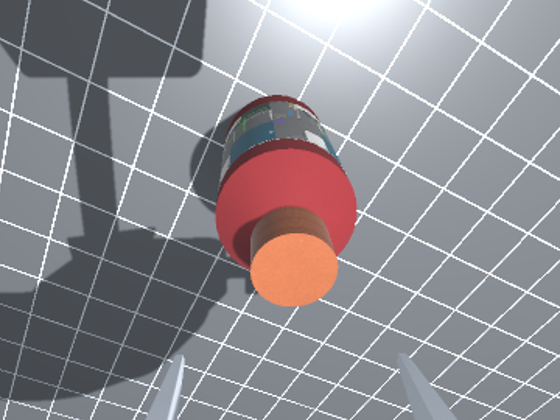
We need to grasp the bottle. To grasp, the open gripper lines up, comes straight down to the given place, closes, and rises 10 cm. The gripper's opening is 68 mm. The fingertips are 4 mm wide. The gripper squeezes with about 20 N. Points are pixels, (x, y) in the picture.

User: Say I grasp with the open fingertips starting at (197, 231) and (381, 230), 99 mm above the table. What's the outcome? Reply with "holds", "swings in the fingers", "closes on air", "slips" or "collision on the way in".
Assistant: holds
